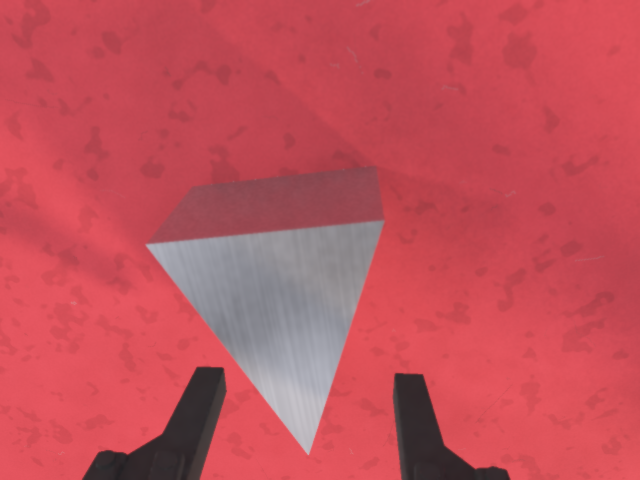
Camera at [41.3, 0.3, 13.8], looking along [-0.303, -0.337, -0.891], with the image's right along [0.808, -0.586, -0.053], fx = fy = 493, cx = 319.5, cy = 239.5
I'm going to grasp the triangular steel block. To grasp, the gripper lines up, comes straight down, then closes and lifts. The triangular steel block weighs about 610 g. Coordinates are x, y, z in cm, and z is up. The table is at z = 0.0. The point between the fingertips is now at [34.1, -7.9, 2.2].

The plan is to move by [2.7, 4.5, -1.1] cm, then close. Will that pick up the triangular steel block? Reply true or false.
false

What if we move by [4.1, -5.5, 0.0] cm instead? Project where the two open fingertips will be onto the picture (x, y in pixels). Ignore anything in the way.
[430, 435] and [595, 442]

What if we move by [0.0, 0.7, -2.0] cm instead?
[226, 326] and [378, 331]

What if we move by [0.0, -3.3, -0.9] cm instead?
[293, 423] and [443, 429]

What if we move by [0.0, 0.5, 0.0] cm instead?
[216, 370] and [385, 376]
